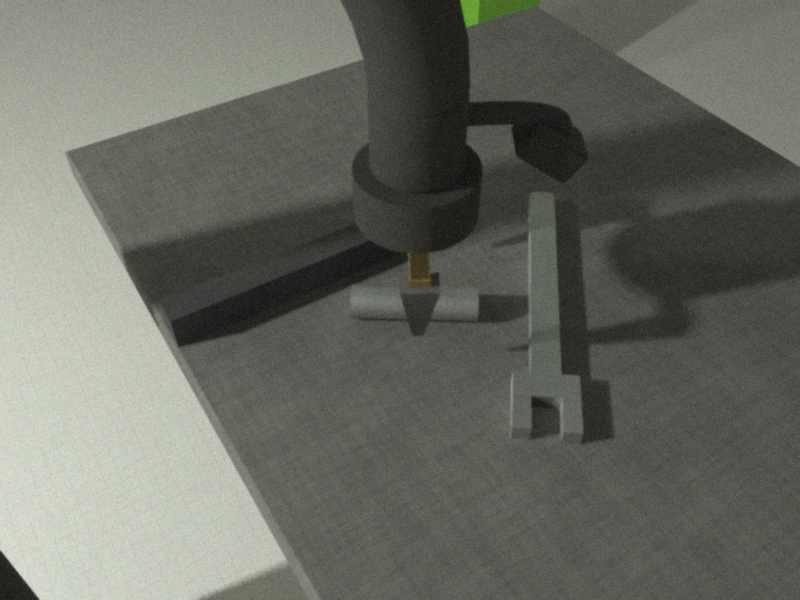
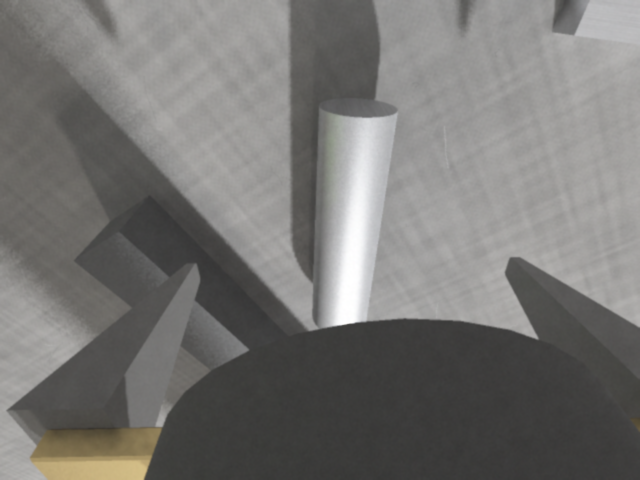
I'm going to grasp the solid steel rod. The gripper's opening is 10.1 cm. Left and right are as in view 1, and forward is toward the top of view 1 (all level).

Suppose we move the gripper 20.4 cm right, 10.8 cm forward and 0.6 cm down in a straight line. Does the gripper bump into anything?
No
